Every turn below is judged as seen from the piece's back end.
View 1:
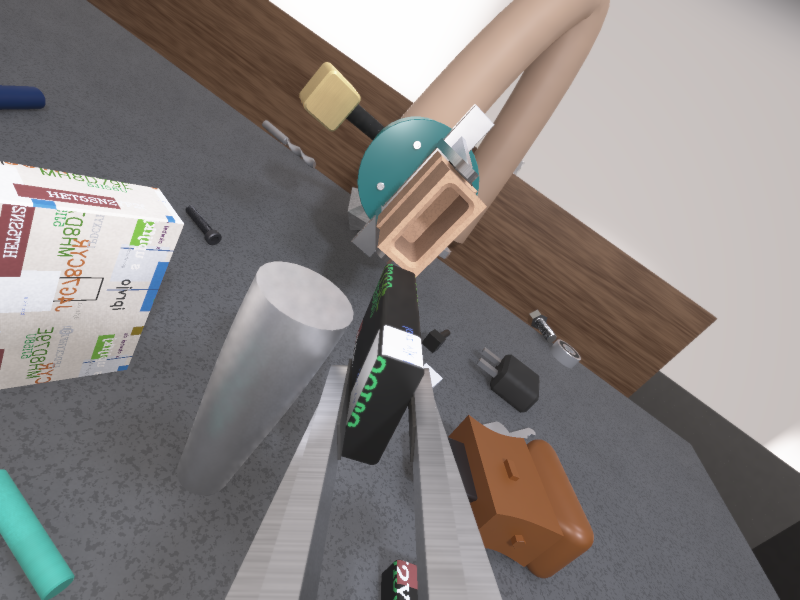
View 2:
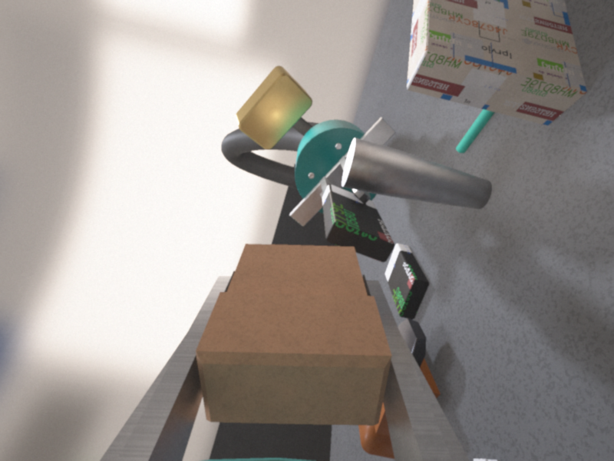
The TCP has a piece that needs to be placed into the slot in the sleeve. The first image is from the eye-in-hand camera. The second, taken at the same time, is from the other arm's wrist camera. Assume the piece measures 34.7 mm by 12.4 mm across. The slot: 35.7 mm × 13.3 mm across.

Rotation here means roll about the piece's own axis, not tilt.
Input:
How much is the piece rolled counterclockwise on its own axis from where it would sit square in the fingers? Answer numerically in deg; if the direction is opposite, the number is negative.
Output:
-19.7
